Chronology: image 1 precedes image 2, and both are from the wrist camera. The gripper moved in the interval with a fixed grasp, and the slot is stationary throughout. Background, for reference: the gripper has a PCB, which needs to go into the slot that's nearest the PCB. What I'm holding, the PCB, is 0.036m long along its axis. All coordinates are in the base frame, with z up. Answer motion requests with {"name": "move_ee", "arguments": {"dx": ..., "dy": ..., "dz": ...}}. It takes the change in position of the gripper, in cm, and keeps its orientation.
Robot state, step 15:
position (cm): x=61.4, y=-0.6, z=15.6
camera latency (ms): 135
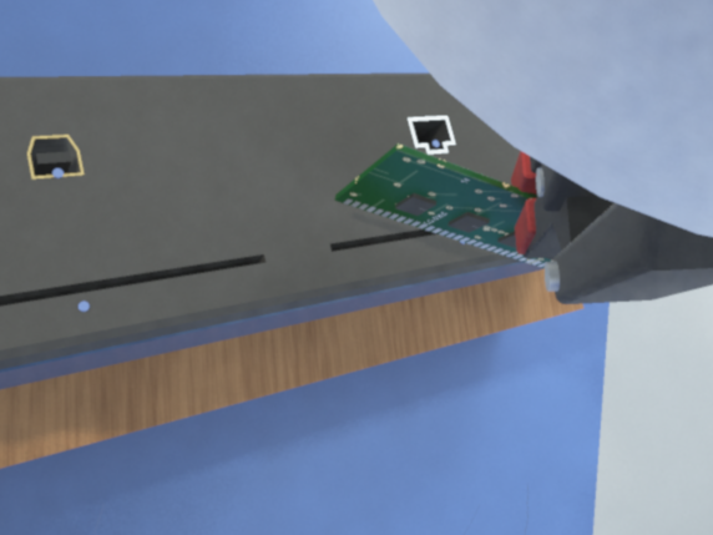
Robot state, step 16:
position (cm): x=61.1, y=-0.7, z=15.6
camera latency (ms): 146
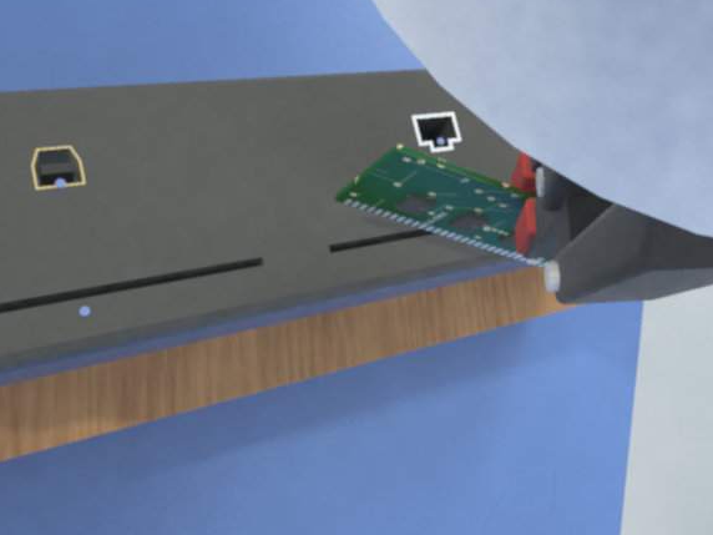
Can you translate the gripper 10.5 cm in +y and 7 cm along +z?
{"name": "move_ee", "arguments": {"dx": 0.0, "dy": 10.5, "dz": 7.0}}
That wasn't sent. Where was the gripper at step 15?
x=61.4, y=-0.6, z=15.6
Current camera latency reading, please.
146 ms
